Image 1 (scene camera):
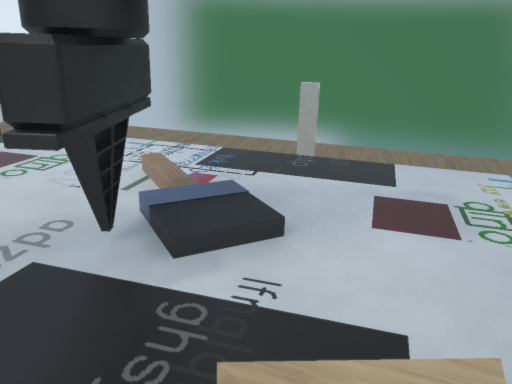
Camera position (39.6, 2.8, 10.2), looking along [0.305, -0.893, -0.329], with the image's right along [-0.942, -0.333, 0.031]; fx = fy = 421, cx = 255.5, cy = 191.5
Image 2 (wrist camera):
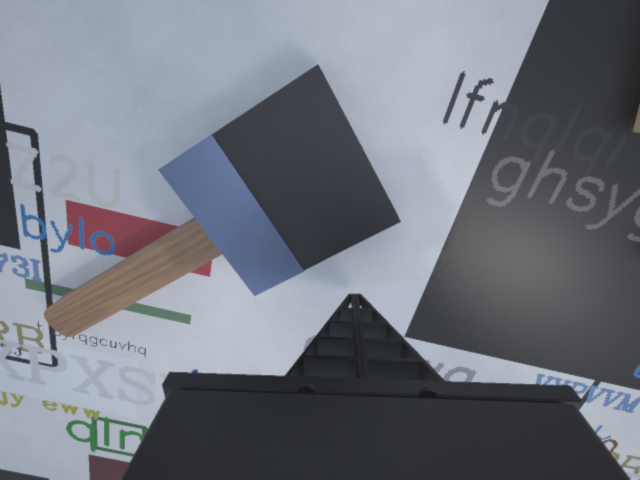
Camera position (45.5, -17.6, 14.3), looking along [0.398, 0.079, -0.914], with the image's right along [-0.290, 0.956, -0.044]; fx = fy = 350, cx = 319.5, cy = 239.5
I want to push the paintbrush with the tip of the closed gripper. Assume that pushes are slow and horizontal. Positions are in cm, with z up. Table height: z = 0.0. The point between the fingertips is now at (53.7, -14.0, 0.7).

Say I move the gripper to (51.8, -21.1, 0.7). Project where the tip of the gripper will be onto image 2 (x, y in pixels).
(210, 214)

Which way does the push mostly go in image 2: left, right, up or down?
left

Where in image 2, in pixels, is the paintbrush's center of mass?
(229, 222)

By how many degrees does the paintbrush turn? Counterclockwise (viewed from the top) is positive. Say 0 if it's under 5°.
0

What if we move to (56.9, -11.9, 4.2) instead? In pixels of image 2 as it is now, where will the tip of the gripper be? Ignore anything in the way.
(381, 422)
